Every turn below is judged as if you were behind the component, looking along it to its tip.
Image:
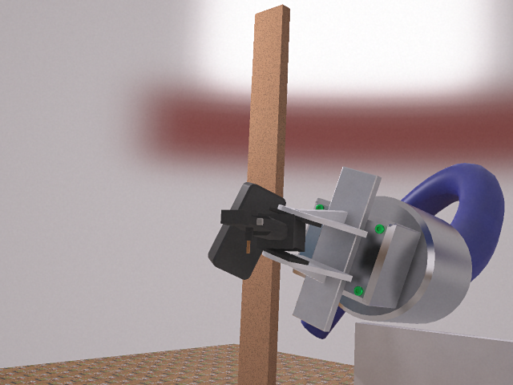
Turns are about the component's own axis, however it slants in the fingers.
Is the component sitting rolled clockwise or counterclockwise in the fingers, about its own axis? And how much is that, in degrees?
18 degrees clockwise
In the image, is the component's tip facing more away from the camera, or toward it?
toward
